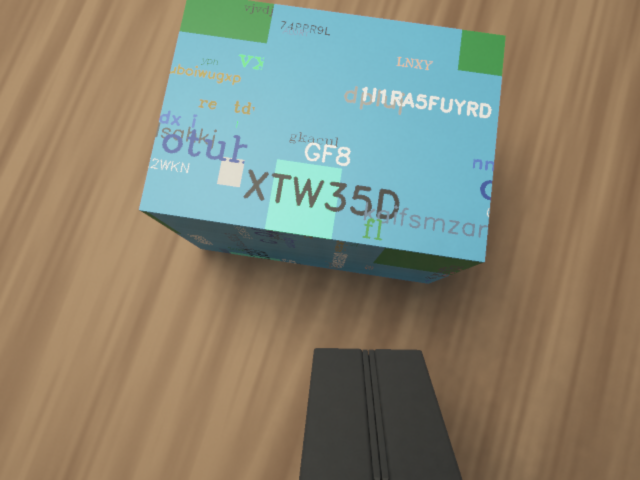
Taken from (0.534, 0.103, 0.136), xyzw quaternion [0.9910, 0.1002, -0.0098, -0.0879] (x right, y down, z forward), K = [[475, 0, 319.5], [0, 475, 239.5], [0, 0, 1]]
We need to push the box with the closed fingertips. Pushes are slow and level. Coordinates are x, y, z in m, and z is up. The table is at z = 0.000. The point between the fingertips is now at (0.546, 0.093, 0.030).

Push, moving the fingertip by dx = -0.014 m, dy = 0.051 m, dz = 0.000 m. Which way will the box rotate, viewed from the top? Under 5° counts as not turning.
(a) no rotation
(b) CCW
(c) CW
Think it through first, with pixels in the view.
The push goes from (364, 384) to (347, 152).
In the view, it goes mostly up.
The center of mass is at (327, 160). Projected to the push's height, it's at (327, 152).
The push's line passes right of the center of mass.
Pushing up, right of the center of mass, turns it counterclockwise.
Answer: b

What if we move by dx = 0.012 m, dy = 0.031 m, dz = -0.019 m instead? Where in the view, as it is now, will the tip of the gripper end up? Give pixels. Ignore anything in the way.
(423, 267)
